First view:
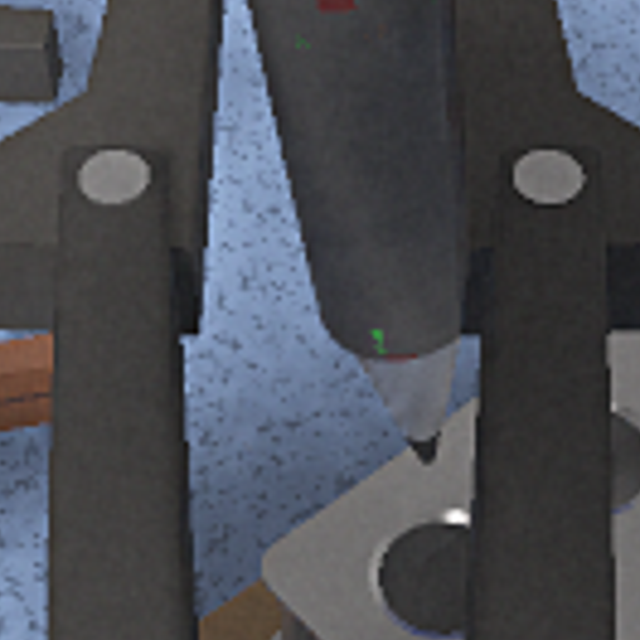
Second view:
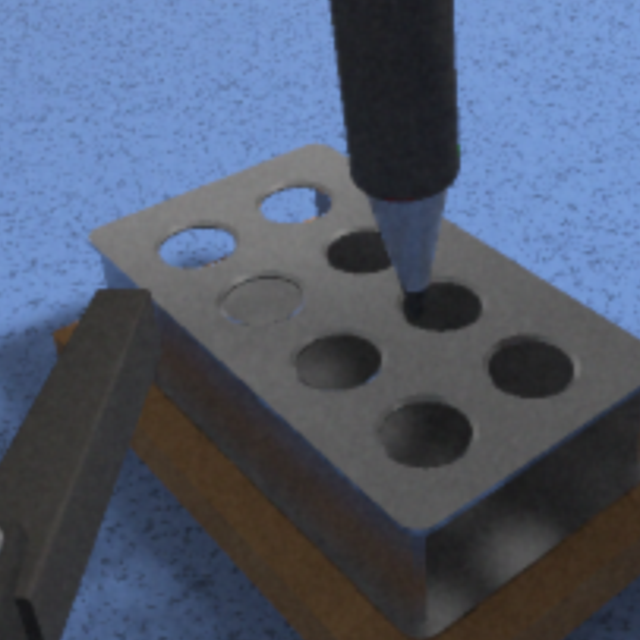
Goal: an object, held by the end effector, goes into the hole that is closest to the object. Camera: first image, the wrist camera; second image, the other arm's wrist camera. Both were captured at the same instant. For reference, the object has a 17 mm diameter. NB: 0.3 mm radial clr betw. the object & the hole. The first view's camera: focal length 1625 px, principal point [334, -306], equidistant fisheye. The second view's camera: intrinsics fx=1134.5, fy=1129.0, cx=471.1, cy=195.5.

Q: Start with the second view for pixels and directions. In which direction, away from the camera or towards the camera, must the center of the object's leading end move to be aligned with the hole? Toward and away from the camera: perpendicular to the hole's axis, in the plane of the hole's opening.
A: Away
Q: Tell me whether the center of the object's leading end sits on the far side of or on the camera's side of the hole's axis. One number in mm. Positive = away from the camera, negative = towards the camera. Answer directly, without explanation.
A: -3.6
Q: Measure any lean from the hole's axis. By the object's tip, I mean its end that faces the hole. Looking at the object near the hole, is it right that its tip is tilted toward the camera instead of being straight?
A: No
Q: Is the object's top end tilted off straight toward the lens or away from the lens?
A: Toward the lens, 8 degrees.
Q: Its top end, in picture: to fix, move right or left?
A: right
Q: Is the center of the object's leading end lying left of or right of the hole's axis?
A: Left
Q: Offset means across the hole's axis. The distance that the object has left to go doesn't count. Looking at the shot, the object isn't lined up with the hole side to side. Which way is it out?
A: Left
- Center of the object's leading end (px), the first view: [427, 458]
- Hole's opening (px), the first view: [445, 574]
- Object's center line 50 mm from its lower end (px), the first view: [379, 188]
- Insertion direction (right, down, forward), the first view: [0.00, 0.84, 0.54]
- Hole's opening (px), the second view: [426, 429]
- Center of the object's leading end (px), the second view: [417, 315]
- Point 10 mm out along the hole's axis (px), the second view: [425, 389]
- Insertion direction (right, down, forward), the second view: [0.00, 0.85, 0.53]
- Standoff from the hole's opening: 30.1 mm
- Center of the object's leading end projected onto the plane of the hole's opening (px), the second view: [420, 443]
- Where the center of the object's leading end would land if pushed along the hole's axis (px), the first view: [417, 568]
